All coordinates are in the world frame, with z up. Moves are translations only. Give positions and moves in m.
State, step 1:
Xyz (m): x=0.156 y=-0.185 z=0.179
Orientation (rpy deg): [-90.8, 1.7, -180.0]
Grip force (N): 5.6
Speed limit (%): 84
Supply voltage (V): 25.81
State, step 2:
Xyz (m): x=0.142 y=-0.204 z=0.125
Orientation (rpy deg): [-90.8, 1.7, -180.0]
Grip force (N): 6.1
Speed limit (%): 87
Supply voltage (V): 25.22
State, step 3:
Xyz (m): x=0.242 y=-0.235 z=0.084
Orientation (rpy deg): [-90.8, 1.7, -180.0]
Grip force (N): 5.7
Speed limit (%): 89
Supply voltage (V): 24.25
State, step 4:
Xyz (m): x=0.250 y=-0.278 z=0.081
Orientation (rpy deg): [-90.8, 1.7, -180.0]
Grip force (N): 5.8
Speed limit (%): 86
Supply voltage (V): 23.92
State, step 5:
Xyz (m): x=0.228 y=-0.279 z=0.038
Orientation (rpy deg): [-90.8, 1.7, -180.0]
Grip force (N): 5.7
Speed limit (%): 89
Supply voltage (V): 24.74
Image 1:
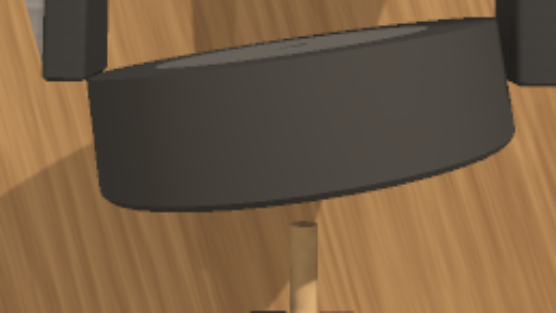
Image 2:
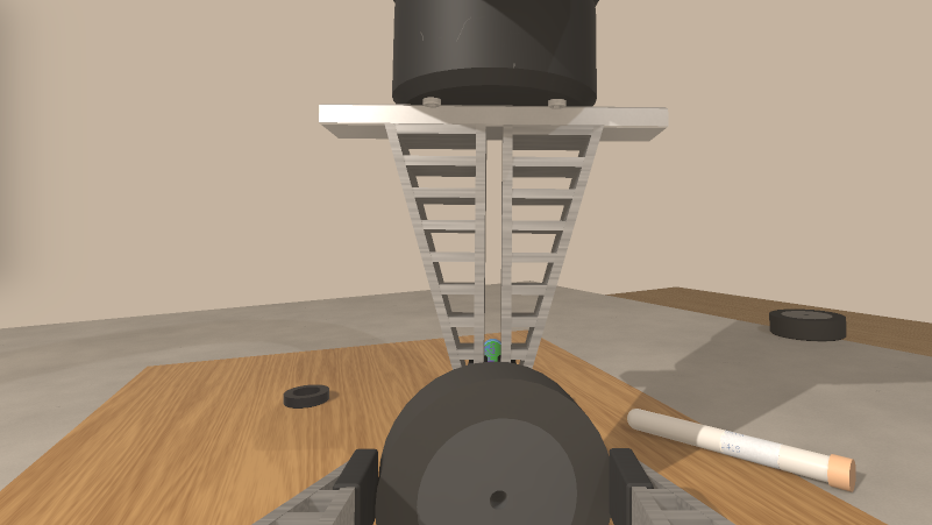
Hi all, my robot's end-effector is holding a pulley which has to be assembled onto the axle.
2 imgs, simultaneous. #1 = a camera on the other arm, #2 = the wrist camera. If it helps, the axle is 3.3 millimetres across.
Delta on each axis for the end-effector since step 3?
x=-0.014 y=-0.044 z=-0.046
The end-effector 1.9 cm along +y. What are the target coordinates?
x=0.228 y=-0.260 z=0.038
